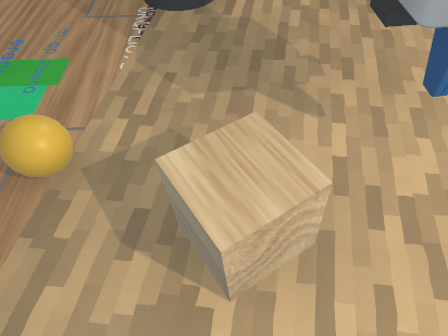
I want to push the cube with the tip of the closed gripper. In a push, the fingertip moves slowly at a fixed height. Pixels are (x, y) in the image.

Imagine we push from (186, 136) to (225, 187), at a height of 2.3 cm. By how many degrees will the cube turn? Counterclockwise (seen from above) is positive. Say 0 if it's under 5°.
0
